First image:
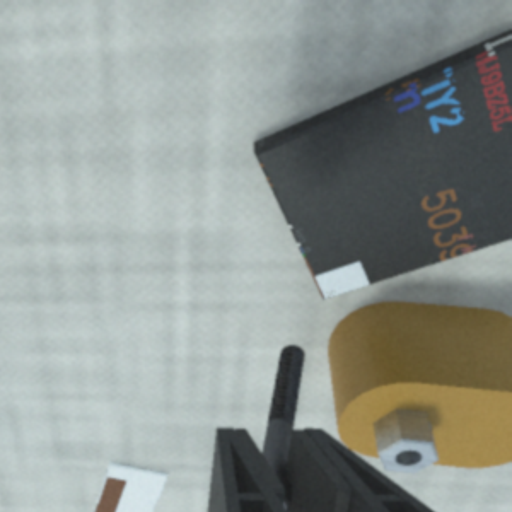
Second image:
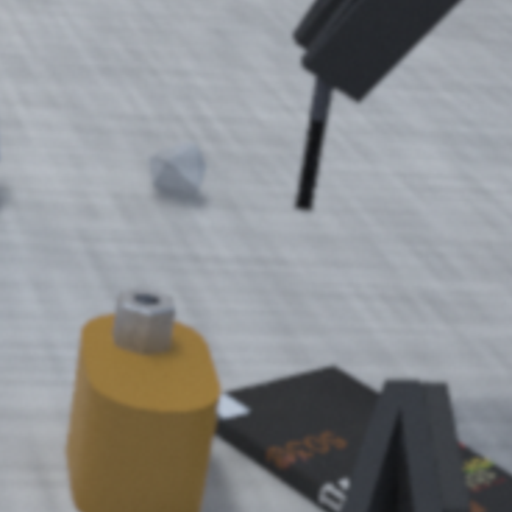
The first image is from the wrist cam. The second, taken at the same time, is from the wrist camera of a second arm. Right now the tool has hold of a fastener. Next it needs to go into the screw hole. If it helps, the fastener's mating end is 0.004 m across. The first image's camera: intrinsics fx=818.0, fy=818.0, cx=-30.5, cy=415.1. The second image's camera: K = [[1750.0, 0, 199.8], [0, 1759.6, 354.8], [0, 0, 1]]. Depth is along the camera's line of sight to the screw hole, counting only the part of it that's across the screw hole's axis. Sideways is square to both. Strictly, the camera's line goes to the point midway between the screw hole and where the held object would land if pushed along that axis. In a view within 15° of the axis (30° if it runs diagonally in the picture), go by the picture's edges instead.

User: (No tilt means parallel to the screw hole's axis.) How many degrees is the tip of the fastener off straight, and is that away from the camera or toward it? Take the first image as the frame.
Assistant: 5°, away from the camera
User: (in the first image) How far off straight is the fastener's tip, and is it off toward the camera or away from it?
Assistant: 5°, away from the camera
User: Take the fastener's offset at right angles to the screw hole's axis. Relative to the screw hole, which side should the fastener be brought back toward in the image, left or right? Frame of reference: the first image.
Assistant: Right
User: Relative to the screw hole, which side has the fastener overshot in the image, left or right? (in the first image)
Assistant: Left
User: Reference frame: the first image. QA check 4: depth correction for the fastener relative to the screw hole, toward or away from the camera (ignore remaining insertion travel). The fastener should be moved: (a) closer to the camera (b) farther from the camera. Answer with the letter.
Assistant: b
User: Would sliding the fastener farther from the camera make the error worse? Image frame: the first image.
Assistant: No
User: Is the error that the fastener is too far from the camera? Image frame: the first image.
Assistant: No
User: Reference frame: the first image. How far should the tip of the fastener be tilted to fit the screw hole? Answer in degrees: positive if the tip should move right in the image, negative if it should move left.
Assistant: -8°
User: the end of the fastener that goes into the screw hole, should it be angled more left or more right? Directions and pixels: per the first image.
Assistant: left
